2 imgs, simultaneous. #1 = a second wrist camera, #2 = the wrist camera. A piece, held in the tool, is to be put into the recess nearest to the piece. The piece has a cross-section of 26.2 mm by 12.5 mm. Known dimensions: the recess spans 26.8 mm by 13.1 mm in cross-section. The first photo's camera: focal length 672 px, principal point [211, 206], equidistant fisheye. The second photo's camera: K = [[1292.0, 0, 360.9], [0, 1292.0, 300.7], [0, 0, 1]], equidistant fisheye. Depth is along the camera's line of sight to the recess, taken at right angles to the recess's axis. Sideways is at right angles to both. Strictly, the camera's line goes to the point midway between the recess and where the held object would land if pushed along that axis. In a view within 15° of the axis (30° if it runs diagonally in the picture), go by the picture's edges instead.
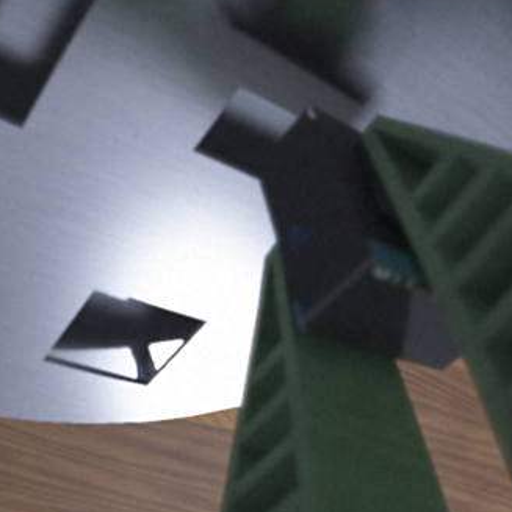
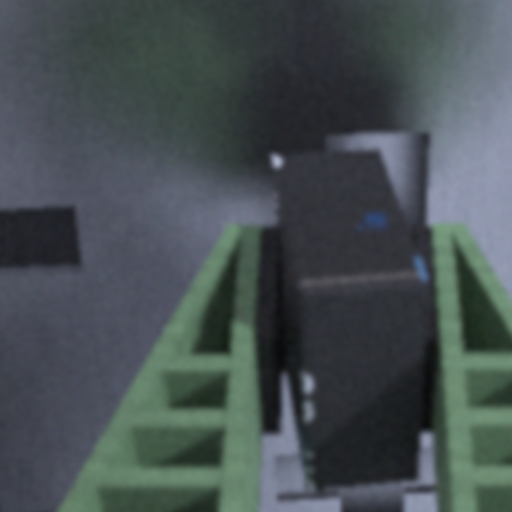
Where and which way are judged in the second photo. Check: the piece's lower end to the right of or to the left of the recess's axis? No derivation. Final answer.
left
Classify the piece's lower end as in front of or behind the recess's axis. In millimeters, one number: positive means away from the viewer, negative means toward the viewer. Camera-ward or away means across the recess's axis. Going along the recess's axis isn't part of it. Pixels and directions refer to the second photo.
-5
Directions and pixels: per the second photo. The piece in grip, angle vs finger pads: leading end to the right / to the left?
left
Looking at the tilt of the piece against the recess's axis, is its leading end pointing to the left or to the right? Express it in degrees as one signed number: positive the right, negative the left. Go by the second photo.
-3.7
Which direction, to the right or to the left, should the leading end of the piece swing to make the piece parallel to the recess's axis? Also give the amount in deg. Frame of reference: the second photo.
3.7° right
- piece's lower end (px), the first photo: [348, 167]
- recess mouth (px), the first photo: [283, 152]
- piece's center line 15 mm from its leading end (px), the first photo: [379, 241]
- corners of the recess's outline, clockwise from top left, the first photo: [240, 86], [367, 154], [319, 207], [192, 150]
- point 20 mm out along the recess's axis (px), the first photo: [318, 237]
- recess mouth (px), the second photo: [377, 225]
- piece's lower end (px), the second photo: [327, 246]
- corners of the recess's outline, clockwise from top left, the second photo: [325, 135], [430, 132], [423, 308], [327, 312]
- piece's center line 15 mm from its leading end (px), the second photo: [344, 315]
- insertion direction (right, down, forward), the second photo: [-0.09, -0.57, 0.82]
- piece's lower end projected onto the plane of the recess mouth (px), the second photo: [321, 203]
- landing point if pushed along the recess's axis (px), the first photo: [327, 128]
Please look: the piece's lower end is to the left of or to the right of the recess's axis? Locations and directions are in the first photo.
right
